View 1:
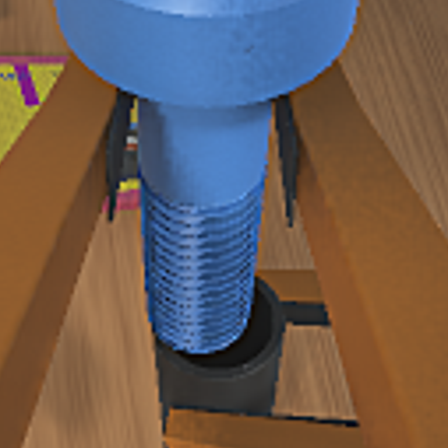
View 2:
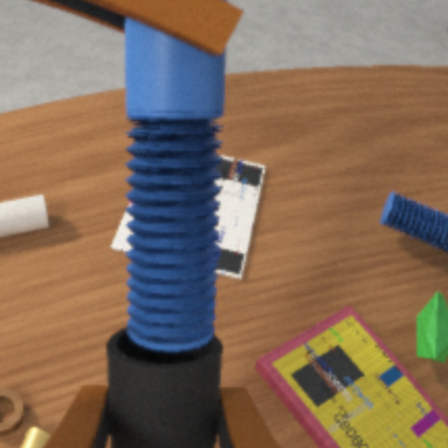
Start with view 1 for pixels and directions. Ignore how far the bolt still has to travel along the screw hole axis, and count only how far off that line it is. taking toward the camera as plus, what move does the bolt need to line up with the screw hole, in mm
+2.1 mm
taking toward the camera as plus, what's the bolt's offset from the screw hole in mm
-2.1 mm
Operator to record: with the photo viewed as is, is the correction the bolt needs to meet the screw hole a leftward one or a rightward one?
Rightward
